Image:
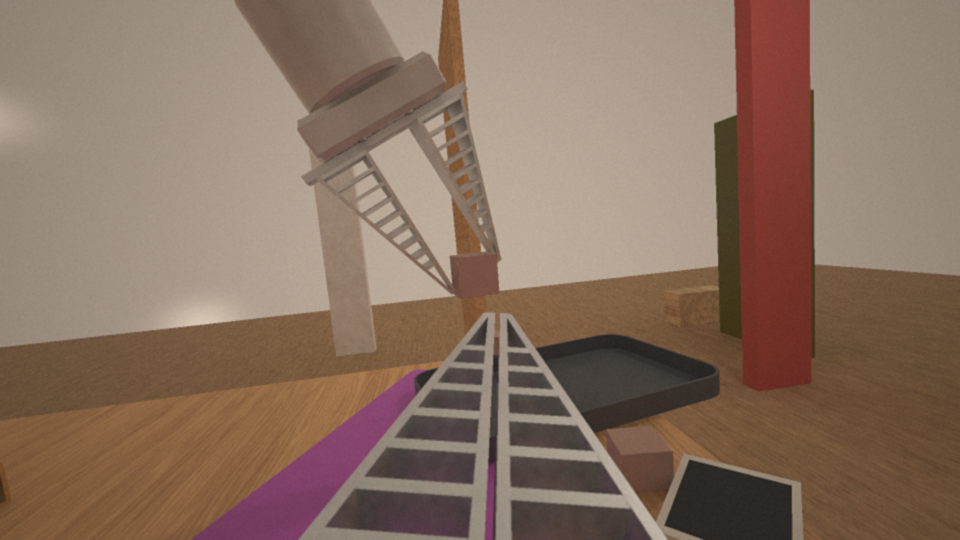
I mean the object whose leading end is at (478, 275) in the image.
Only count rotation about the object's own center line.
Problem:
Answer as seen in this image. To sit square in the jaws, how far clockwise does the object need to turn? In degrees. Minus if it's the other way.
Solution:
-28

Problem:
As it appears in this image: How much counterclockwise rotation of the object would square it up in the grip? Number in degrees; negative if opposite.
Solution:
28

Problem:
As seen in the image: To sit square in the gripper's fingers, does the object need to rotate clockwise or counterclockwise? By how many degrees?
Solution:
28° counterclockwise

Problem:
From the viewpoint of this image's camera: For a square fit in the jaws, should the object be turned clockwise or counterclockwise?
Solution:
Counterclockwise
